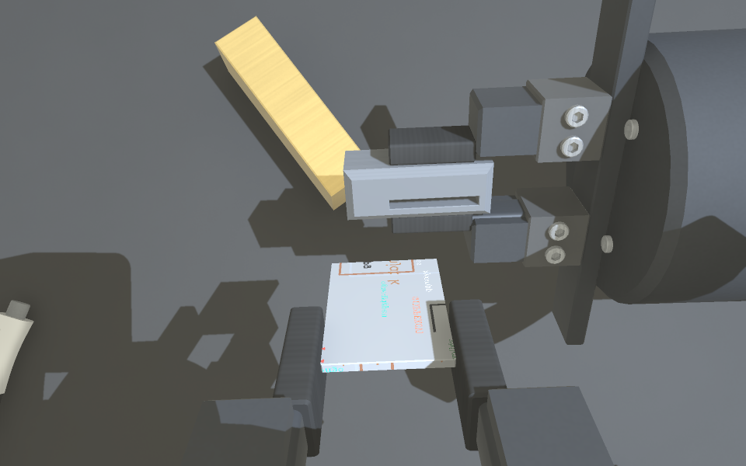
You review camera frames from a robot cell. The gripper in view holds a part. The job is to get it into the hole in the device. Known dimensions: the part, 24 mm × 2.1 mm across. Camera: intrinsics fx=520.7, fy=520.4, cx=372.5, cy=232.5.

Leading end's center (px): (384, 264)
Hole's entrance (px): (434, 202)
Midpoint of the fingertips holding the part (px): (386, 328)
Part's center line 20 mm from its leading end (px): (386, 321)
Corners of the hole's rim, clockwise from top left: (389, 200), (479, 196), (478, 205), (389, 209)
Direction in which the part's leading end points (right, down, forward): [0.00, -0.51, 0.86]
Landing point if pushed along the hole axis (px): (381, 206)
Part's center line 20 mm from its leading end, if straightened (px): (386, 321)

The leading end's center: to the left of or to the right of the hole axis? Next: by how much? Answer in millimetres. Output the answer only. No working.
14.4 mm left

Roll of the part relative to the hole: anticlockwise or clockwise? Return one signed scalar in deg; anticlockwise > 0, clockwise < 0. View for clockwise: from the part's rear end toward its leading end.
0

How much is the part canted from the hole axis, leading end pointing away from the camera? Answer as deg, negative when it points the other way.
0
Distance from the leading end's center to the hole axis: 14.4 mm
